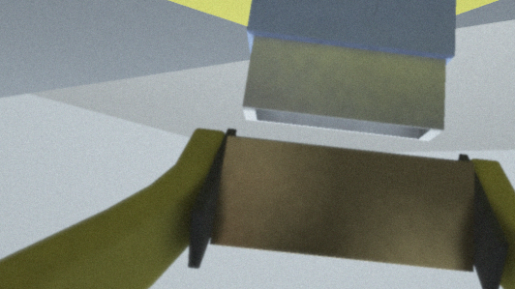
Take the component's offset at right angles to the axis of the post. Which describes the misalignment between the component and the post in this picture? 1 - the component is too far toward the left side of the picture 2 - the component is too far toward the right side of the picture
2
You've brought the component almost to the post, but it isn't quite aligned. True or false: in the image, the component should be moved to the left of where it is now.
True
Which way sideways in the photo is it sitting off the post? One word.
right
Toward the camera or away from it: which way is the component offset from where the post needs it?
Toward
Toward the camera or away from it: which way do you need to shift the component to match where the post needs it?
Away
